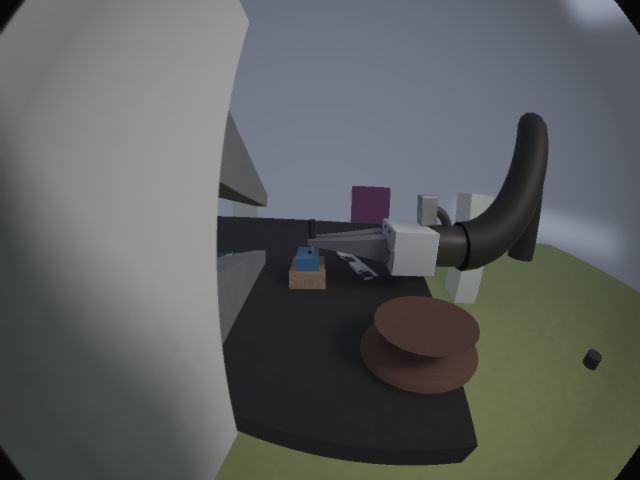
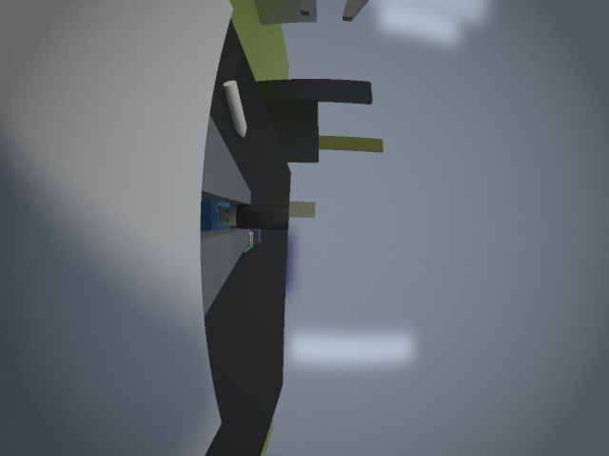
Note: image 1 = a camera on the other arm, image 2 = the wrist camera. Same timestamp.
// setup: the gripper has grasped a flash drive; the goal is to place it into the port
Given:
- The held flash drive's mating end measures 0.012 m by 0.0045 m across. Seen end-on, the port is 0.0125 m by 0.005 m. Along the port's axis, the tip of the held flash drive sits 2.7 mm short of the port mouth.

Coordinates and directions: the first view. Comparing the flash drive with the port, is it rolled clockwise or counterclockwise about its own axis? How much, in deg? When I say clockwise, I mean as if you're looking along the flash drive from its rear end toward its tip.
Can't tell exactly from this view: somewhere between 18° clockwise and 10° counterclockwise. A closer look or another angle would help.
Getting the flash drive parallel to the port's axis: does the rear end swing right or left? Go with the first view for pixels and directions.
right
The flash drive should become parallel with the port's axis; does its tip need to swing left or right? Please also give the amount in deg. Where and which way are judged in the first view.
left, 5°
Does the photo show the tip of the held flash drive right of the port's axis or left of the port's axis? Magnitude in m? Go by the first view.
right, 0.0053 m
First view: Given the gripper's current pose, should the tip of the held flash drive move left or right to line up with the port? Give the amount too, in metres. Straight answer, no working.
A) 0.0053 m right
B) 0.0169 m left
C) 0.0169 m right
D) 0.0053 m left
D
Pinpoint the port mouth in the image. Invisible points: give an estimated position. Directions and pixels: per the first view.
(310, 252)
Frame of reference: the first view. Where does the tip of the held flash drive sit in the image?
(313, 250)
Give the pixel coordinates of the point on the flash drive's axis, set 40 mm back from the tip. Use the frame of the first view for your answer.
(311, 222)
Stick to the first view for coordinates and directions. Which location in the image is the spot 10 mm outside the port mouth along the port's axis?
(310, 245)
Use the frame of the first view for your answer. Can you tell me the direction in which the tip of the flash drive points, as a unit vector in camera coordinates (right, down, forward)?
[0.07, 0.97, 0.24]
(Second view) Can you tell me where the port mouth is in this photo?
(219, 215)
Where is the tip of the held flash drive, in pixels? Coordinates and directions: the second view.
(220, 216)
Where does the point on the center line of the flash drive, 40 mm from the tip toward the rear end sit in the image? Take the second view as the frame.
(282, 217)
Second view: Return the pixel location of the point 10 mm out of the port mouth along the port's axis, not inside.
(233, 215)
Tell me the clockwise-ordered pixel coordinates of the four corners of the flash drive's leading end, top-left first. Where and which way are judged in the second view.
(219, 206), (221, 206), (221, 225), (218, 225)
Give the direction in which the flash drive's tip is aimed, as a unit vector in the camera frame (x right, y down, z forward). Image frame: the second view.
[-1.00, -0.02, -0.01]
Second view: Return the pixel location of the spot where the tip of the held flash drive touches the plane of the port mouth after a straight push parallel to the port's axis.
(216, 215)
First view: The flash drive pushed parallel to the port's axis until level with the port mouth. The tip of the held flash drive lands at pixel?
(313, 252)
